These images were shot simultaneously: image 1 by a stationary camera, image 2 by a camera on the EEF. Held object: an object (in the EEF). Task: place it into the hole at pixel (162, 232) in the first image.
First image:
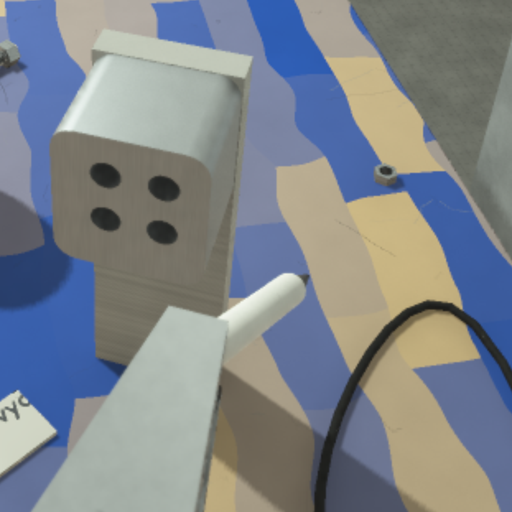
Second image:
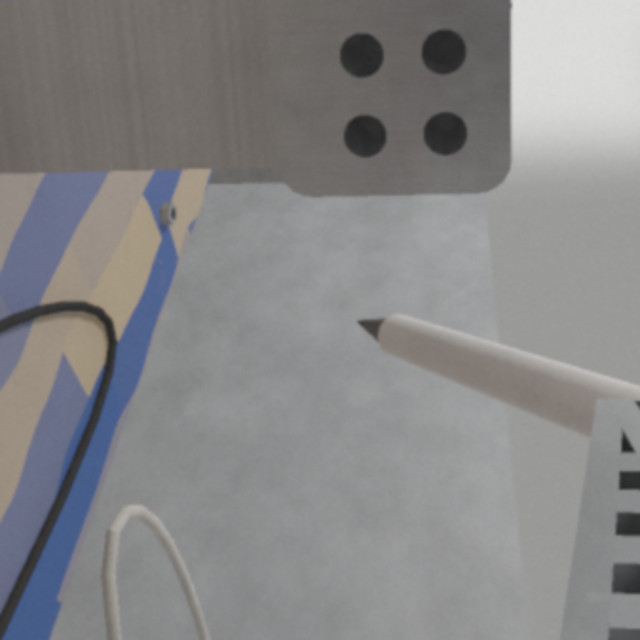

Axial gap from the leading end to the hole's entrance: 0 mm
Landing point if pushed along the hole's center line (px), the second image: (359, 321)
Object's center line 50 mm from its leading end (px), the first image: (252, 317)

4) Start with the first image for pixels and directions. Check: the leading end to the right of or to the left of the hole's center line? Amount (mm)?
Right, 43 mm

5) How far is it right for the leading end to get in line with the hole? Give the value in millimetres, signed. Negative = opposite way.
-43
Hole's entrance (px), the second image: (365, 136)

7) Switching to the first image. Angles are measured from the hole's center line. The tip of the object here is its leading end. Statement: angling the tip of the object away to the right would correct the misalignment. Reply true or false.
false

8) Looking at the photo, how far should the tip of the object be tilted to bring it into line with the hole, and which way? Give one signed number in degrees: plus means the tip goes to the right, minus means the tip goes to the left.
-15°

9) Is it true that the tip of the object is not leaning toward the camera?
Yes

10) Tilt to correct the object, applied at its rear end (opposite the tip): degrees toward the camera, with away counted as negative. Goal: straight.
-30°
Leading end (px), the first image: (307, 275)
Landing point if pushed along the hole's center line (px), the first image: (308, 274)
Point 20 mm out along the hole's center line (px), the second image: (356, 152)
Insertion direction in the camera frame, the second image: [0.10, -0.22, 0.97]
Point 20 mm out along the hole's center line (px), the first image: (142, 282)
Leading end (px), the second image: (359, 321)

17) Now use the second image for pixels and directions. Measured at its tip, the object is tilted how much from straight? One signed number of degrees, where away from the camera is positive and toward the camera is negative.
+23°

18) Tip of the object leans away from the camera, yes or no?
Yes

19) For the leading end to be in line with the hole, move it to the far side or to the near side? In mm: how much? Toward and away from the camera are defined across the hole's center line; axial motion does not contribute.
Near side, 42 mm

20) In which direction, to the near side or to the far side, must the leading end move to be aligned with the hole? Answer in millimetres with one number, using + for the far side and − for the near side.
-42
